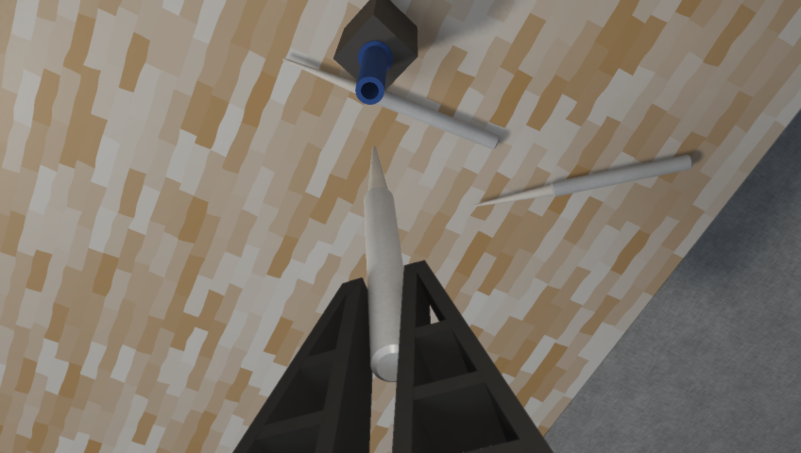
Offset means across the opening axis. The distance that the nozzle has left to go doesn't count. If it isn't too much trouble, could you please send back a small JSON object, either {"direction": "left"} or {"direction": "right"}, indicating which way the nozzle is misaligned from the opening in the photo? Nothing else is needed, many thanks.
{"direction": "right"}
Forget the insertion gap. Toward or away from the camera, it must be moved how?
Toward the camera
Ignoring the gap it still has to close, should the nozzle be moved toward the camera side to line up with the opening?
Yes
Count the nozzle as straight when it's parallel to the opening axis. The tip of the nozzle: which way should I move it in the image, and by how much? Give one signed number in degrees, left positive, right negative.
-4°
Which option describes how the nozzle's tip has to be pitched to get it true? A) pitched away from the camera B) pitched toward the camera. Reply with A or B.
B
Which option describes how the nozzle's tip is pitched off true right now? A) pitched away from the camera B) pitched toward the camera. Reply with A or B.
A
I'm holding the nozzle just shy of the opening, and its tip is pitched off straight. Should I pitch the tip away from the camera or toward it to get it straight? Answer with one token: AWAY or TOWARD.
TOWARD
